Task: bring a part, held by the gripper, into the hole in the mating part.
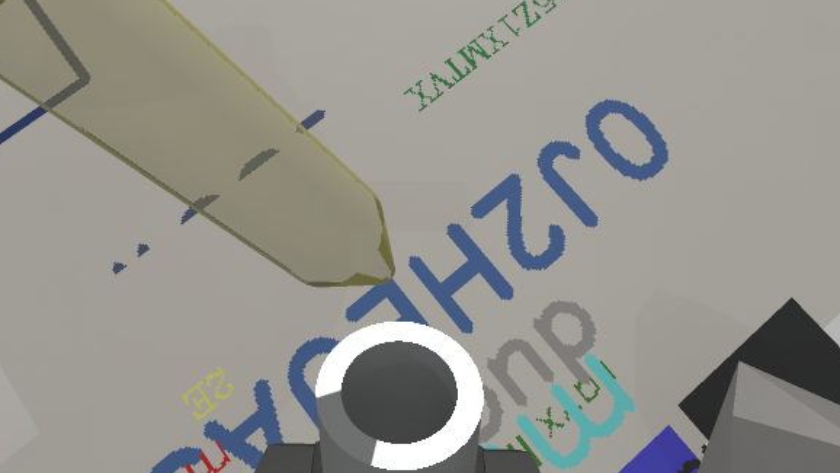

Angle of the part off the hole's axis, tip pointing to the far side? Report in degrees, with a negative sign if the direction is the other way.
17

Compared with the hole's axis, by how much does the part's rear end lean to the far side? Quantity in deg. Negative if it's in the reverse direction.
-17

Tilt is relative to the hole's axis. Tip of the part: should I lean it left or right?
Left.

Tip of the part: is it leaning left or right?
Right.

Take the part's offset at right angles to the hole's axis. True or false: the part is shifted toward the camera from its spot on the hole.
False

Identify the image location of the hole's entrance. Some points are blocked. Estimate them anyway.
(399, 389)

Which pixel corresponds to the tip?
(383, 272)

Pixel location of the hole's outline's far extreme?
(398, 340)

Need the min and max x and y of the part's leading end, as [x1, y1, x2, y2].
[372, 260, 395, 284]

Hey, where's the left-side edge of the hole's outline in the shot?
(341, 388)

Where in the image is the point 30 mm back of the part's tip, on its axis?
(164, 98)

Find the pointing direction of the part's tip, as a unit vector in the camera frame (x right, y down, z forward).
[0.50, 0.53, 0.69]

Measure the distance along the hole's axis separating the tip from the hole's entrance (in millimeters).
11 mm

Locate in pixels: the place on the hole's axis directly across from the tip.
(400, 315)

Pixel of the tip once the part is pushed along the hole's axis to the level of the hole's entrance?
(384, 345)

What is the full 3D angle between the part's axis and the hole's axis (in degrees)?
33°
